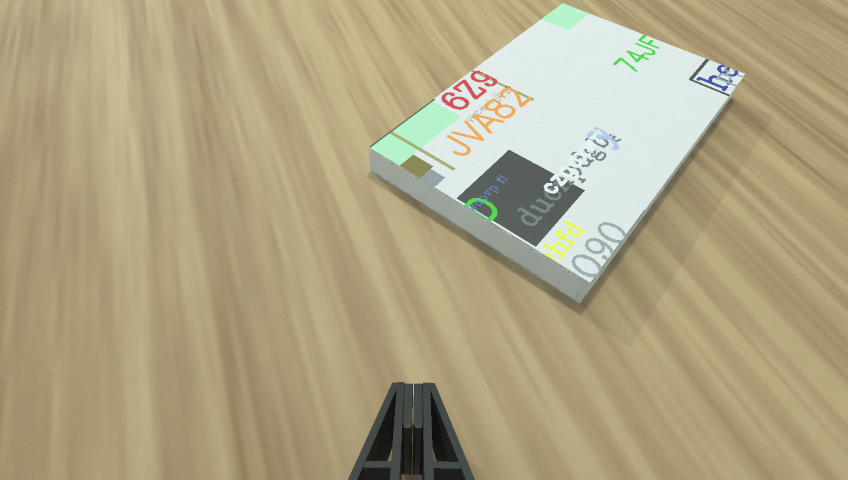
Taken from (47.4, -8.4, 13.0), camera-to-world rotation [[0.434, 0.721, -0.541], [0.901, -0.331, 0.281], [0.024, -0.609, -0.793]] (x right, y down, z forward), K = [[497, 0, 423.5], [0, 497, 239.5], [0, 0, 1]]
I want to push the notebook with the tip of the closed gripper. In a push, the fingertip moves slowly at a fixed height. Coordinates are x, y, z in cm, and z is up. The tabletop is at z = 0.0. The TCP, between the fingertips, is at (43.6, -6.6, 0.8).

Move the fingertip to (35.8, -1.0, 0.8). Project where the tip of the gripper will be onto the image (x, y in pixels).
(459, 147)

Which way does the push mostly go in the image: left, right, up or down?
up

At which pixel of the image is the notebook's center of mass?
(569, 119)

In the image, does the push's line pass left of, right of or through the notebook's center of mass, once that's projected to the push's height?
Left of it

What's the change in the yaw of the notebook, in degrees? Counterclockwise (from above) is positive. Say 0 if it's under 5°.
-13

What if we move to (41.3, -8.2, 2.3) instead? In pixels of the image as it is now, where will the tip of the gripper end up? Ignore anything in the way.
(309, 326)

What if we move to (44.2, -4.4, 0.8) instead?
(498, 390)
